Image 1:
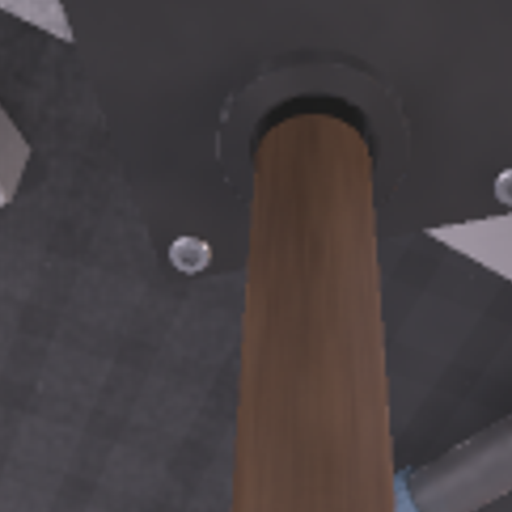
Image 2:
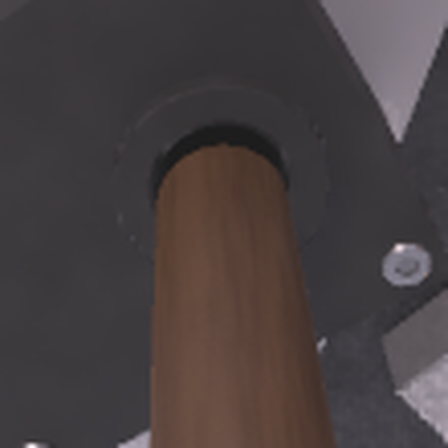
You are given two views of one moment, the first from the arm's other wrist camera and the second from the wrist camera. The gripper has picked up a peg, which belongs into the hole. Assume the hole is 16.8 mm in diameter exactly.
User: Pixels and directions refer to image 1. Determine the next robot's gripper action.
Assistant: It's lined up and straight, so slide it straight in.
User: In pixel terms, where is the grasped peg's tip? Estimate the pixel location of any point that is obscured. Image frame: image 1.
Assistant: (312, 157)
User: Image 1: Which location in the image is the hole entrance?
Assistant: (314, 149)
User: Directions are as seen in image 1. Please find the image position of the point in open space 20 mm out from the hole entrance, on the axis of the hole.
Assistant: (315, 223)
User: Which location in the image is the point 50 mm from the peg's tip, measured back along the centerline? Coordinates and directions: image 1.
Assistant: (313, 383)
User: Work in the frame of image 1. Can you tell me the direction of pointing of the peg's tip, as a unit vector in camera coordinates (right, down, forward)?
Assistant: [-0.03, -0.68, 0.73]
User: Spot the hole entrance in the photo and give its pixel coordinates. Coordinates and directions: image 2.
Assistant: (222, 188)
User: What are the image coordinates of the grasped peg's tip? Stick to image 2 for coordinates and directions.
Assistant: (222, 198)
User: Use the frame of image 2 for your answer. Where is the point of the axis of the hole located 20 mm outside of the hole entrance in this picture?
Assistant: (228, 254)
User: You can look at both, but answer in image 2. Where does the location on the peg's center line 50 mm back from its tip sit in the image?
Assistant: (239, 416)
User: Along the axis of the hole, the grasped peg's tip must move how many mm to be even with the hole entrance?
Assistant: 2.8 mm
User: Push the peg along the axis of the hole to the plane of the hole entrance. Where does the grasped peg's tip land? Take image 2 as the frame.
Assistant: (221, 190)
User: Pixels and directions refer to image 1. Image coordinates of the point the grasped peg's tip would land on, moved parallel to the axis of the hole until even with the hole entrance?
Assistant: (312, 148)
